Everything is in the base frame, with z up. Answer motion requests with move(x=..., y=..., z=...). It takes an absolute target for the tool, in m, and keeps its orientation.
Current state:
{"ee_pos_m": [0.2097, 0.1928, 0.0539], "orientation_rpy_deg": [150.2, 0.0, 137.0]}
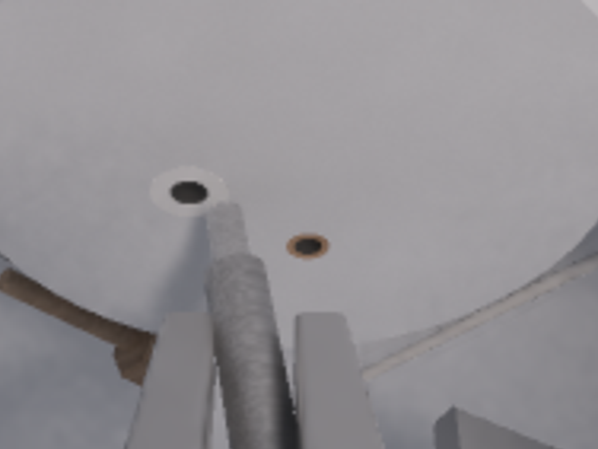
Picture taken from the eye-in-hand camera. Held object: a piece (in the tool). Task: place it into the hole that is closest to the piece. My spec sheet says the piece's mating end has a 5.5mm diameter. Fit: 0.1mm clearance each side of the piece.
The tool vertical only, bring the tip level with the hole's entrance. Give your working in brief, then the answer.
Now at [0.2097, 0.1928, 0.0539]
Move by [0.0000, 0.0000, -0.0029]
x: 0.2097 + 0.0000 = 0.2097
y: 0.1928 + 0.0000 = 0.1928
z: 0.0539 - 0.0029 = 0.0510
So: move(x=0.2097, y=0.1928, z=0.0510)
